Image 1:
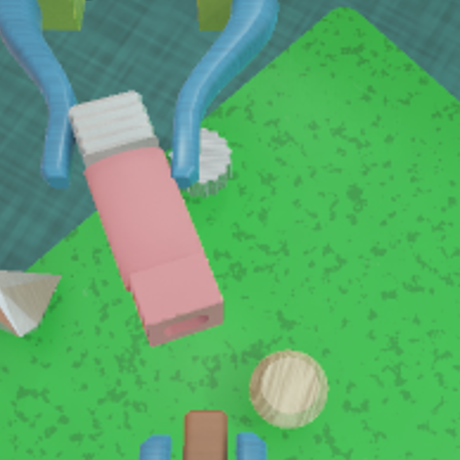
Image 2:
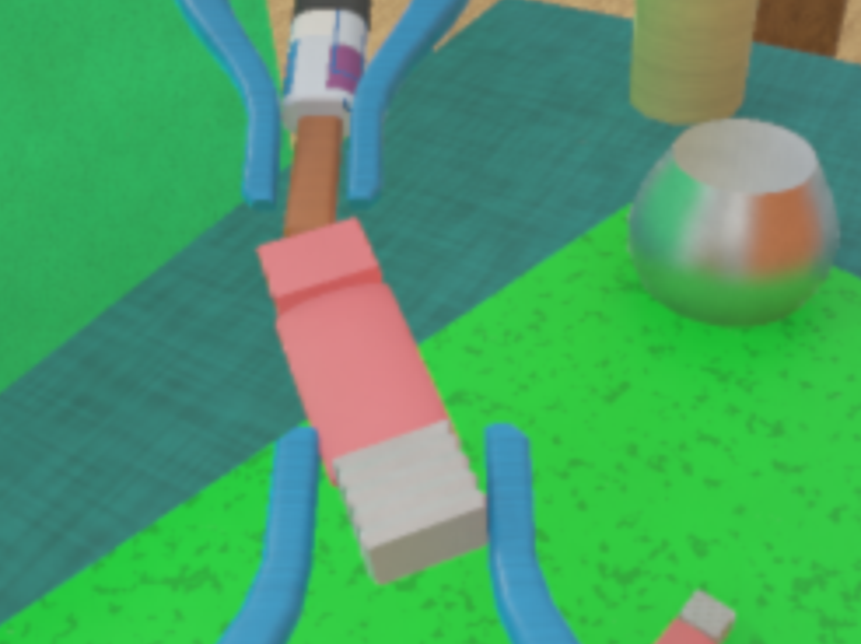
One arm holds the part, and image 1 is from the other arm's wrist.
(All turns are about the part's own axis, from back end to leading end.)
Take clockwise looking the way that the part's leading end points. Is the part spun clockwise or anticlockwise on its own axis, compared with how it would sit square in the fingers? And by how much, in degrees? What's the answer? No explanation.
anticlockwise, 2 deg

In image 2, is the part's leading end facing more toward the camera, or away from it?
away

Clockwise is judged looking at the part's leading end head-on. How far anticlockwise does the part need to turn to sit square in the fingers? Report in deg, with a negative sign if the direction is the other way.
2
